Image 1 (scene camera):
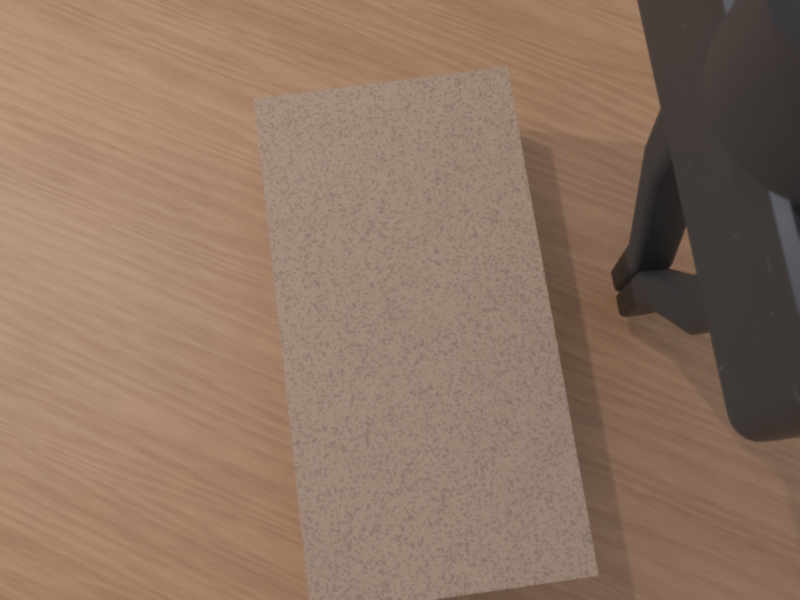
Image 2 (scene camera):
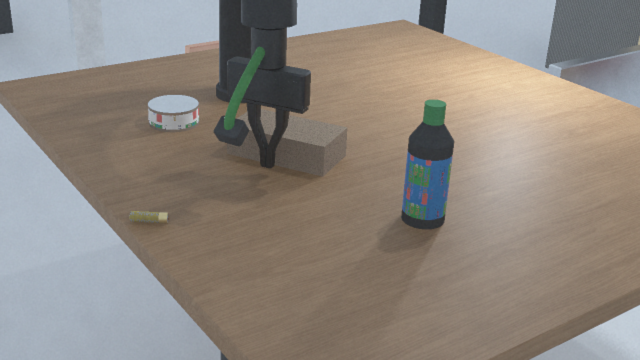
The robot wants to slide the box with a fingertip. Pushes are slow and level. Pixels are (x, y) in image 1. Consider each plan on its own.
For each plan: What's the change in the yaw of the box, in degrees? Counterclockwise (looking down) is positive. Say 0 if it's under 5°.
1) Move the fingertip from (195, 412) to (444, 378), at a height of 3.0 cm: 15
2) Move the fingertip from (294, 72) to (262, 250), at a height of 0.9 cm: 21
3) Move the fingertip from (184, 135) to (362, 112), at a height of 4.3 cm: -19
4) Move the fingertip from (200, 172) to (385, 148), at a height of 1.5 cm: -23
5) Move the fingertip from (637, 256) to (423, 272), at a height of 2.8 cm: 15
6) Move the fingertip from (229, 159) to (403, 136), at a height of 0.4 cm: -27
